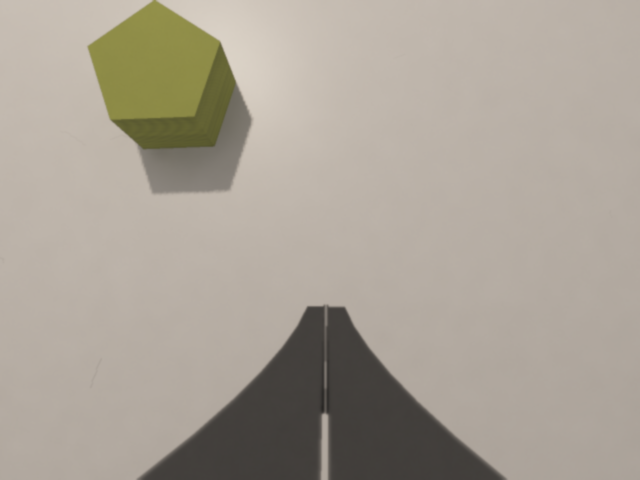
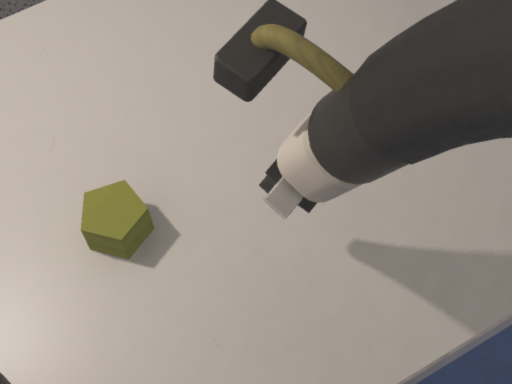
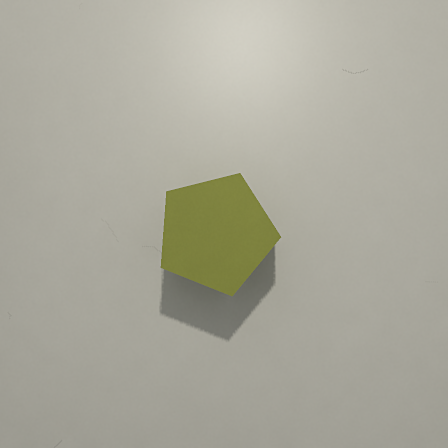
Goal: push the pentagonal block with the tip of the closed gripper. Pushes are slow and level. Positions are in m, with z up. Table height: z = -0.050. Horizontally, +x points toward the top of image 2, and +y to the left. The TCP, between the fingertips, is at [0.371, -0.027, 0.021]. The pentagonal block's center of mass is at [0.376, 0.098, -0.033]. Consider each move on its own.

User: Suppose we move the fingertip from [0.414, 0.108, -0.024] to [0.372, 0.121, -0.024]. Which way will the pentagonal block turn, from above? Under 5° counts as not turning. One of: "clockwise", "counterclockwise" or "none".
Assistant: counterclockwise

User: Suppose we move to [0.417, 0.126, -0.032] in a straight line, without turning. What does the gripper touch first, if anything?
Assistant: The pentagonal block

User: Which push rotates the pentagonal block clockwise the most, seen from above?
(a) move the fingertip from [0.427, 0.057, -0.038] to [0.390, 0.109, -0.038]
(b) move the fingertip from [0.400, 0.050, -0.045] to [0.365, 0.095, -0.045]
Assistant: (b)

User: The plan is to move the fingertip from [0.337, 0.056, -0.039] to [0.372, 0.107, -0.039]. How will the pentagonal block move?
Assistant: It slides, and turns clockwise by about 25° (seen from above).

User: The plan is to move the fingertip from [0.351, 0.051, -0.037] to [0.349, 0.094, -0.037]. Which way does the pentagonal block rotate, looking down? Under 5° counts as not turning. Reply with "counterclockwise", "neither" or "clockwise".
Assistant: clockwise

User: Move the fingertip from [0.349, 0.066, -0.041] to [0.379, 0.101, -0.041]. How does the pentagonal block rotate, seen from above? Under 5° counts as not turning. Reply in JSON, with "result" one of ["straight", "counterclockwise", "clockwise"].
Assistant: {"result": "straight"}

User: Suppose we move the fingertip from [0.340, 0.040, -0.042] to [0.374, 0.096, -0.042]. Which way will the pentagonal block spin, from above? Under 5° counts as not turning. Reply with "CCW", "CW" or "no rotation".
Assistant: no rotation

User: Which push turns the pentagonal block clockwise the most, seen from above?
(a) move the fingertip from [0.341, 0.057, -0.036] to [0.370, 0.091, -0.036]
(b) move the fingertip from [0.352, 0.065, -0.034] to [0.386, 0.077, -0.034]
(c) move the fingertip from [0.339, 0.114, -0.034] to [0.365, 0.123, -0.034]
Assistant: (c)

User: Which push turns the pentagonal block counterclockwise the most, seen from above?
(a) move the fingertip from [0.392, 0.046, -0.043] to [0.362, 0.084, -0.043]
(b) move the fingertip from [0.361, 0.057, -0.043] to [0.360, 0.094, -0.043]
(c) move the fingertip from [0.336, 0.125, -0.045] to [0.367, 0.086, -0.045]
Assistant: (c)
